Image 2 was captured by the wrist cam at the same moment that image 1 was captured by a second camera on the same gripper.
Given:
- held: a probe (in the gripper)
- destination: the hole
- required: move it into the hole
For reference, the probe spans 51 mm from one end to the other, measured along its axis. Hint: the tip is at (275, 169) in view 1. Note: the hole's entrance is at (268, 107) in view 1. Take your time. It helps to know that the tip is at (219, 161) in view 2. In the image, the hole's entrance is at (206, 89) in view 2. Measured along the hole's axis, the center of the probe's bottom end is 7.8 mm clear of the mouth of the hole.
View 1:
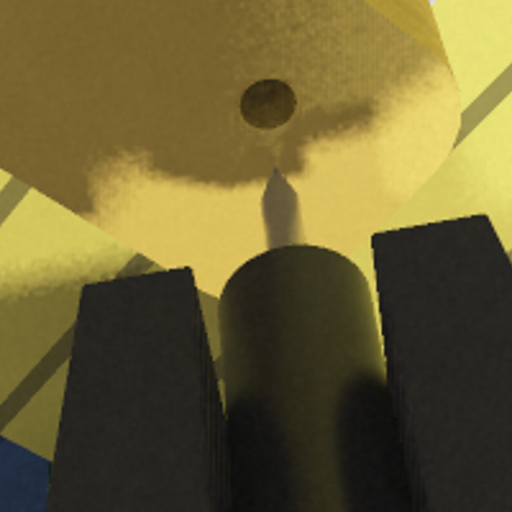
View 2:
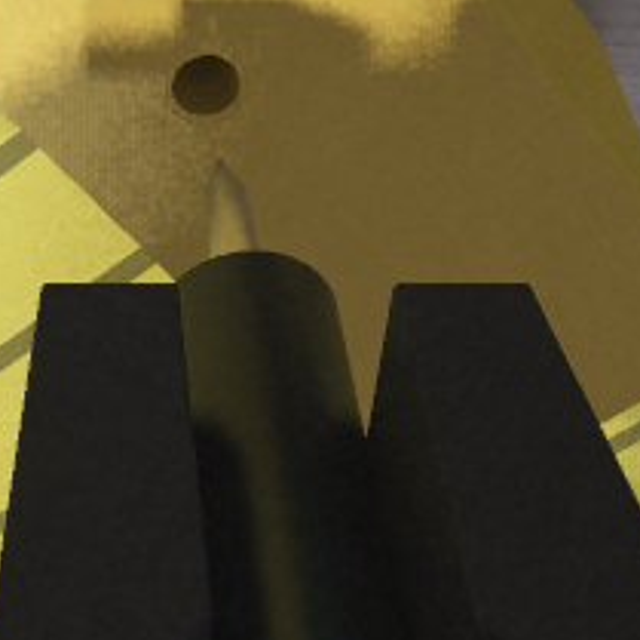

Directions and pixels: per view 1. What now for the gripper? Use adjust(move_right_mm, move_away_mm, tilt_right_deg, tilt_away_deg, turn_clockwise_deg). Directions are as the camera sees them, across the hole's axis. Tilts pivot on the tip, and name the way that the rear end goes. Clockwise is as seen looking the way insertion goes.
adjust(0.2, -0.2, 0, -1, 0)
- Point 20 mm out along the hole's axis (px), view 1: (293, 273)
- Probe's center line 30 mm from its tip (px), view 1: (318, 481)
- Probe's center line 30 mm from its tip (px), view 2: (277, 537)
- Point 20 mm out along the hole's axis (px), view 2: (234, 300)
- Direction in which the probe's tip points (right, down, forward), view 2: [-0.01, -0.71, 0.71]
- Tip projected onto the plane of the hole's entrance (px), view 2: (209, 86)
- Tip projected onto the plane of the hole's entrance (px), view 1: (266, 110)
